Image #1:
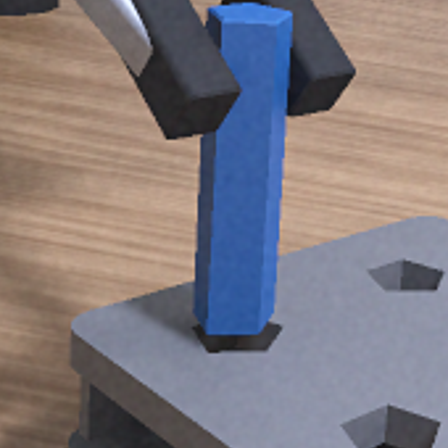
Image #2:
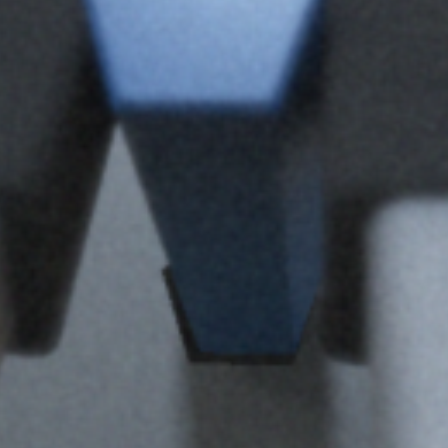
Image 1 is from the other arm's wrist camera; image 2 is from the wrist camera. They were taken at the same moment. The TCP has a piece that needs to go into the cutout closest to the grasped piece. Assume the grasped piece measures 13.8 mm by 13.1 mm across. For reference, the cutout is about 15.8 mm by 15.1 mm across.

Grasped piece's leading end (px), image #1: [233, 320]
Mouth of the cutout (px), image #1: [237, 333]
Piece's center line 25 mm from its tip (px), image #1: [240, 186]
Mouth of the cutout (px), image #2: [242, 296]
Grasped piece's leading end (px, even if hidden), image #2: [248, 293]
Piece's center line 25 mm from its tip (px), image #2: [232, 202]
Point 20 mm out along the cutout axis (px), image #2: [229, 229]
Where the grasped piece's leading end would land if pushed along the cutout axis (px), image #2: [250, 300]
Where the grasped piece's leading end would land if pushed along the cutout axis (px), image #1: [232, 333]
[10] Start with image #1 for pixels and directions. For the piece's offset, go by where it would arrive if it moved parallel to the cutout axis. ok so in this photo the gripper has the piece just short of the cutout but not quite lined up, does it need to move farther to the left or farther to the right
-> farther to the right
